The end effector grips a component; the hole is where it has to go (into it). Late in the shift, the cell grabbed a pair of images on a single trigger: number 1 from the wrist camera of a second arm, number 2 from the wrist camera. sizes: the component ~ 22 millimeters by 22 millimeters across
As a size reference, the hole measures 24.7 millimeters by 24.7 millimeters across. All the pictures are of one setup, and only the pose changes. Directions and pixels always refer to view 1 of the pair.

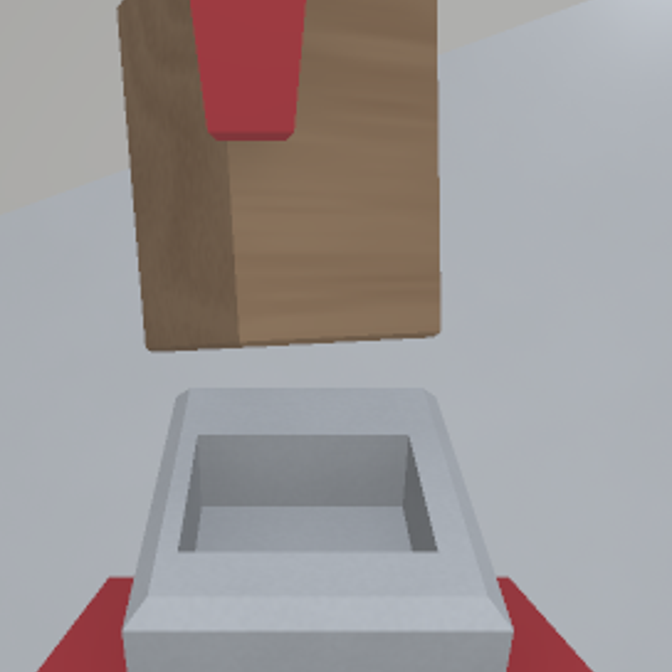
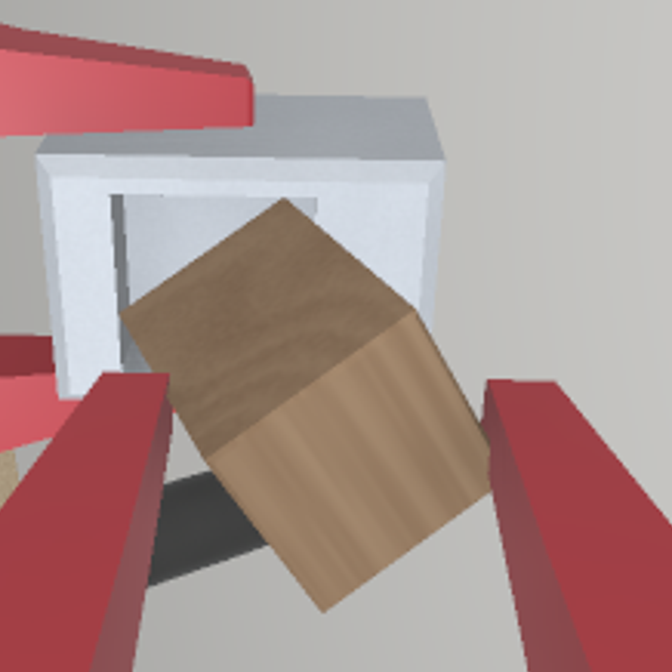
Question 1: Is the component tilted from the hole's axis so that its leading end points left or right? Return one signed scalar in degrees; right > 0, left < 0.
+3

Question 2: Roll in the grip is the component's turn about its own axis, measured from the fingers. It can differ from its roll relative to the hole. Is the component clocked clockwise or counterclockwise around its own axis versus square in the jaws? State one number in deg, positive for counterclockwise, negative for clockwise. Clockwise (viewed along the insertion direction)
+31

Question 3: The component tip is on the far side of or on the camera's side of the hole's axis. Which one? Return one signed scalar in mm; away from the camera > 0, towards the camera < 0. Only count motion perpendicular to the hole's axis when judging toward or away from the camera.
+5.0
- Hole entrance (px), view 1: (305, 487)
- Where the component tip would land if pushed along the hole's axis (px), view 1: (286, 465)

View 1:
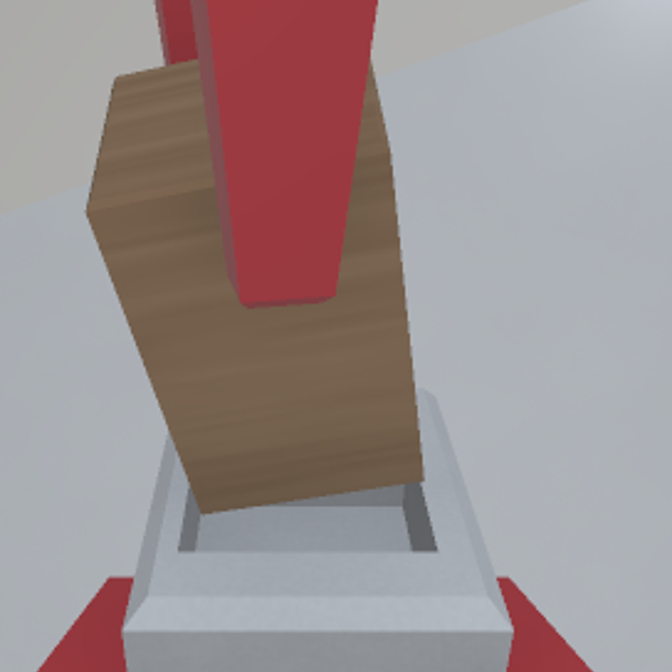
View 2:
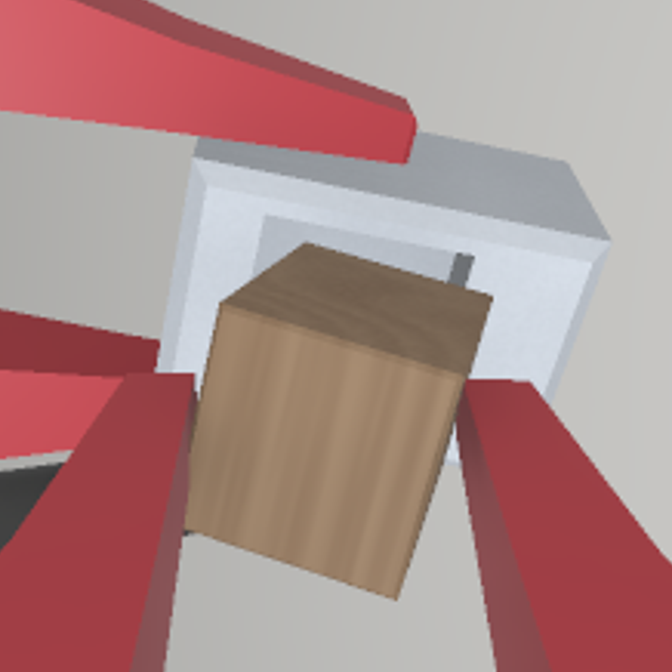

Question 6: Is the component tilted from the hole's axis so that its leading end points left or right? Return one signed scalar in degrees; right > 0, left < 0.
+10

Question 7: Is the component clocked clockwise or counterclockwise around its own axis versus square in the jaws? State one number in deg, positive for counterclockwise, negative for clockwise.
-13

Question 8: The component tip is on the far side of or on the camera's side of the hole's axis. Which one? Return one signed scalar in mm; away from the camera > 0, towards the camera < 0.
+3.3
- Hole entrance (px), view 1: (305, 487)
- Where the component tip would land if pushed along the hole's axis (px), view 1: (306, 472)

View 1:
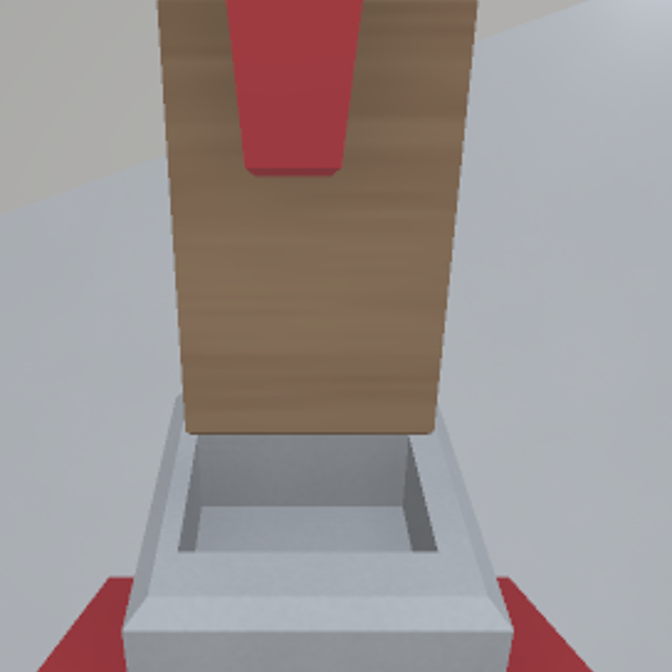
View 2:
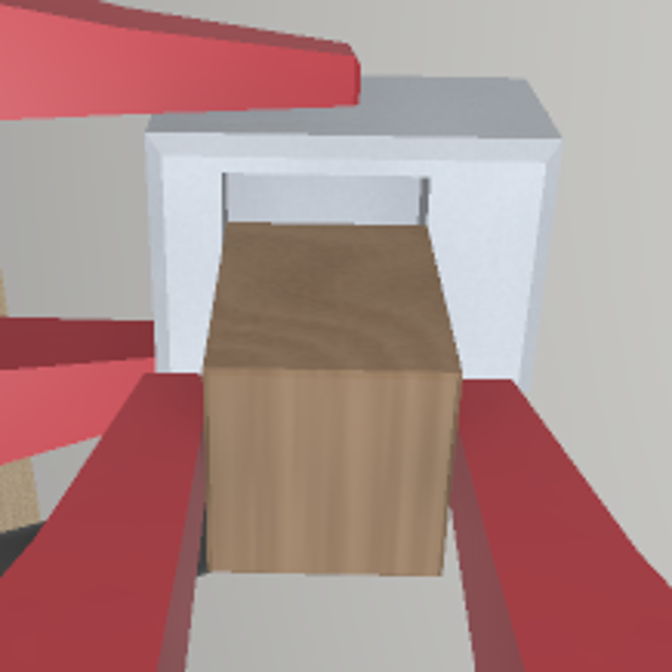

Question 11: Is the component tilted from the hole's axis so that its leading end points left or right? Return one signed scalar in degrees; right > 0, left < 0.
0

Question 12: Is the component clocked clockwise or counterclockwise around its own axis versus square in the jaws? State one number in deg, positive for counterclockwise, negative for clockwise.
0

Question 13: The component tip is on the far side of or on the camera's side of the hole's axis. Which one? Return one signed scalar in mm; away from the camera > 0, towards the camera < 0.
0.0
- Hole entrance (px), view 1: (305, 487)
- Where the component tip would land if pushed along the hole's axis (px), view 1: (305, 487)

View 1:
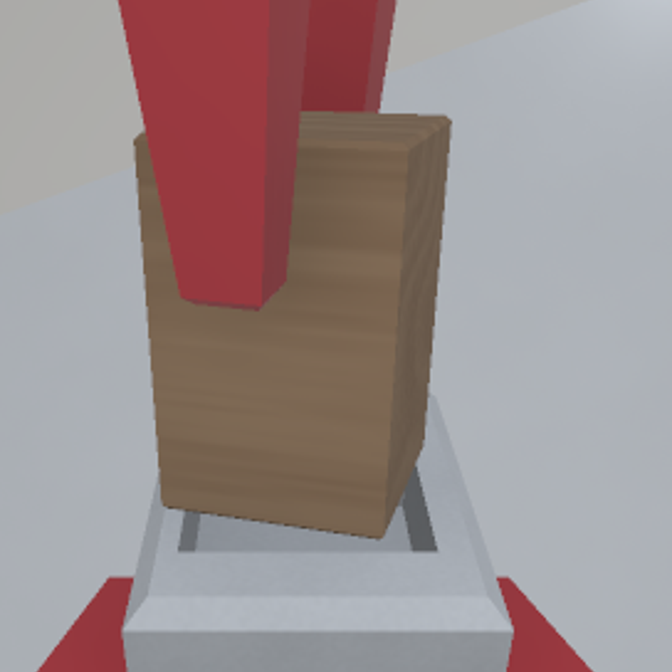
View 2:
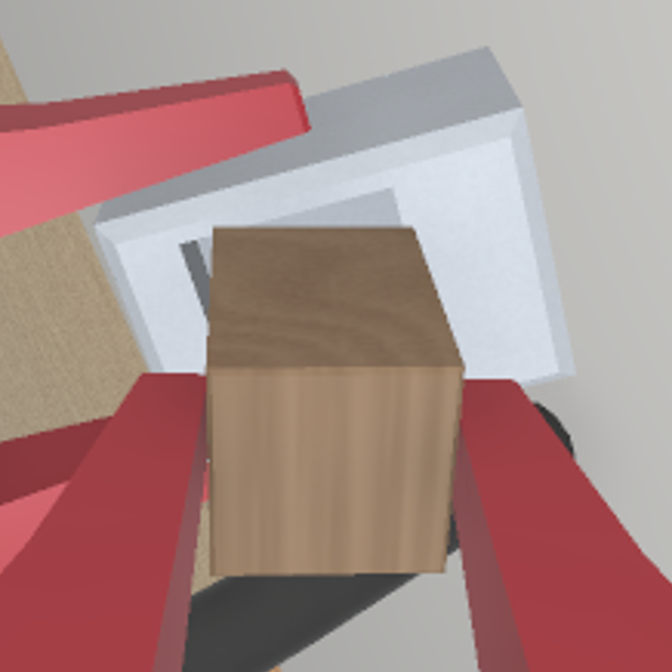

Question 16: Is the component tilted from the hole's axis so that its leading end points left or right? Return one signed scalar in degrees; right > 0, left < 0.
0

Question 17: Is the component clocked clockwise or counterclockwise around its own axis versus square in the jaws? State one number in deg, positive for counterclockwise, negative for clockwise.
0

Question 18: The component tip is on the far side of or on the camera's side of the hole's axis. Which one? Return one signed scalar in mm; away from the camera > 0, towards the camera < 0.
-0.3
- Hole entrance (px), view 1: (305, 487)
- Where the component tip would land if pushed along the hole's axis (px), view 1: (301, 488)

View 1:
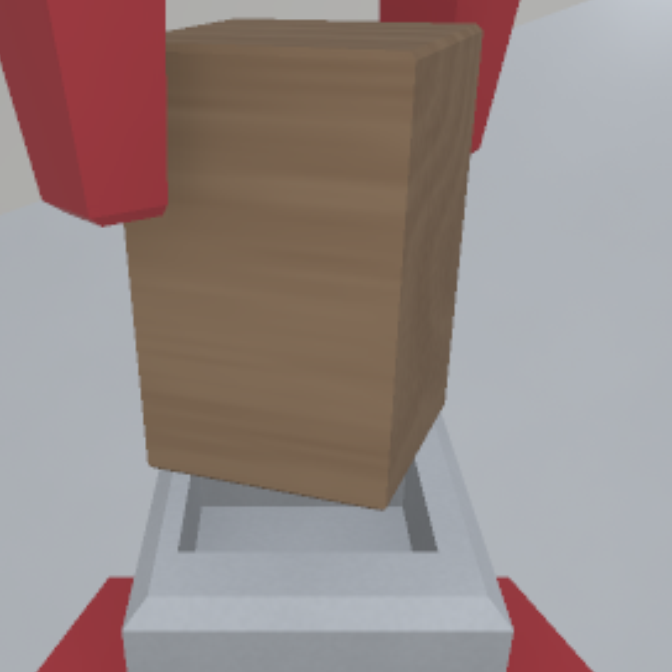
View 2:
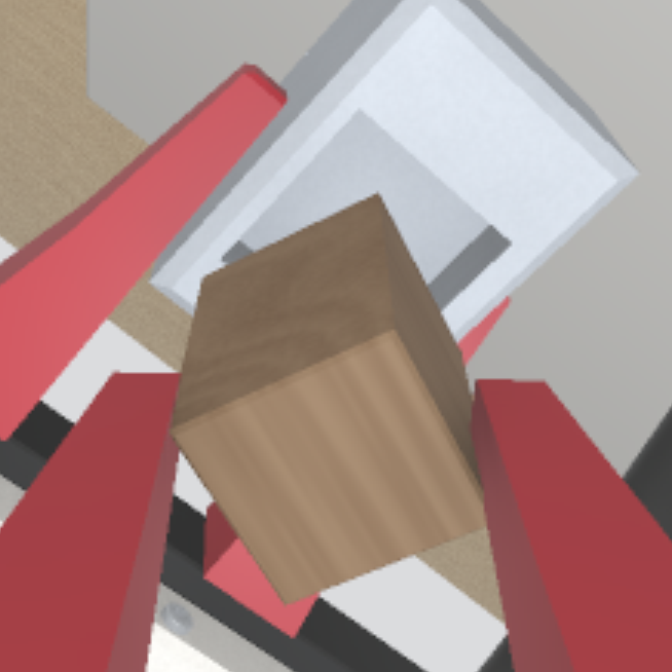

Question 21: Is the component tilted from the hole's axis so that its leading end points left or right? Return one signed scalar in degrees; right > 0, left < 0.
0

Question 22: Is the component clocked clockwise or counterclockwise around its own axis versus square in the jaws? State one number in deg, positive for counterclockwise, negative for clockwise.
+29

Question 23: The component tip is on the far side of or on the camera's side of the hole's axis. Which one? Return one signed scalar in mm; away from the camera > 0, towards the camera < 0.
-5.5
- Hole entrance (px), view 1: (305, 487)
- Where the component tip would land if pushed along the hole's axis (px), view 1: (304, 514)

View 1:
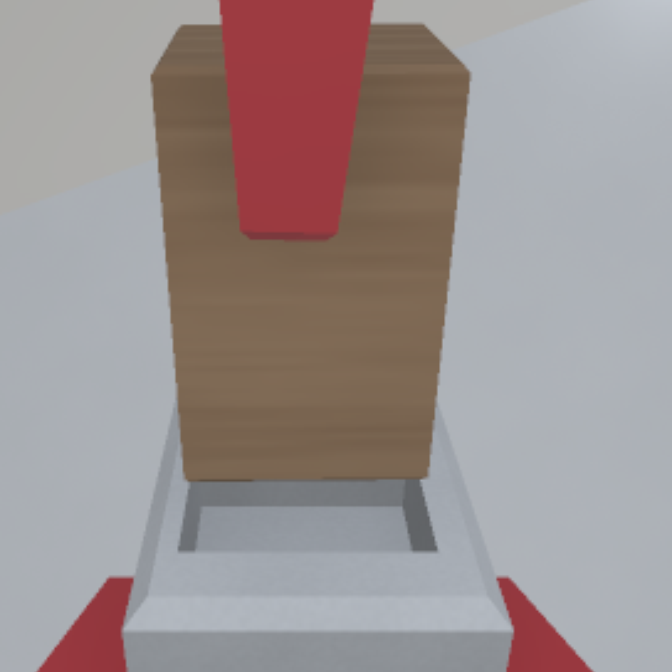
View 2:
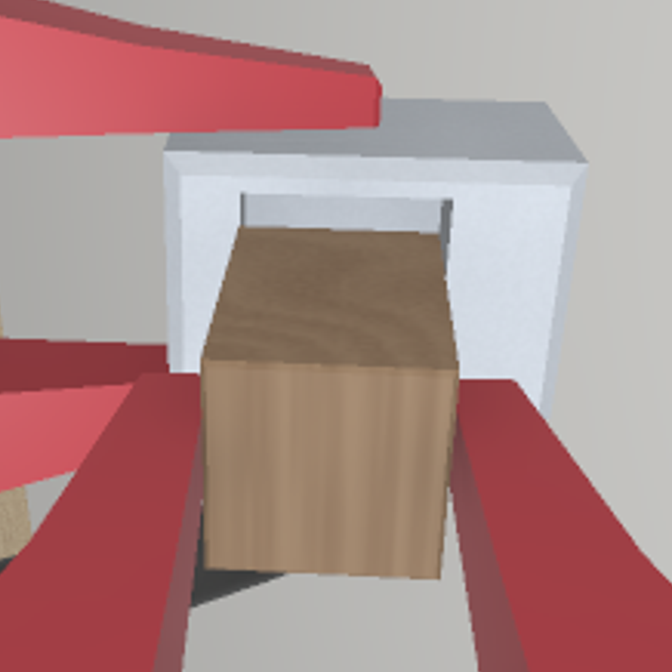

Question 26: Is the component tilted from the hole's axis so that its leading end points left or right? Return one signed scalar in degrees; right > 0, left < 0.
0

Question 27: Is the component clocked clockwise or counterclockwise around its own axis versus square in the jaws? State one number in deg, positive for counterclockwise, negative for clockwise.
0

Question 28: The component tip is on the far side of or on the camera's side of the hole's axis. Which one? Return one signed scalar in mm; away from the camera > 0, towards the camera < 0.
-1.0
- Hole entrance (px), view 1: (305, 487)
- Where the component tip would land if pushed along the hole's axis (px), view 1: (301, 492)
